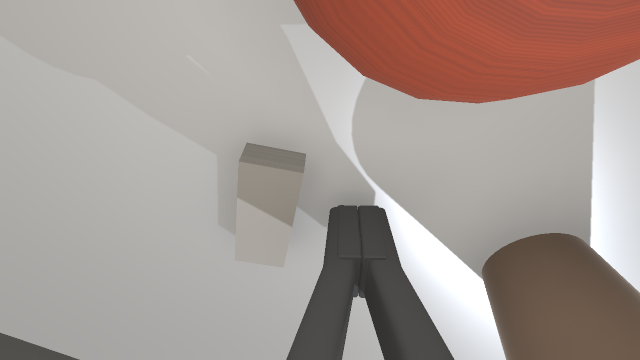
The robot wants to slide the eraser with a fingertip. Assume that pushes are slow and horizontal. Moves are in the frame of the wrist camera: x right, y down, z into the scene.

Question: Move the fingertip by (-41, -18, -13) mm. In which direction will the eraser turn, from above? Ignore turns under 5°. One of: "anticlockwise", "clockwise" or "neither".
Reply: anticlockwise
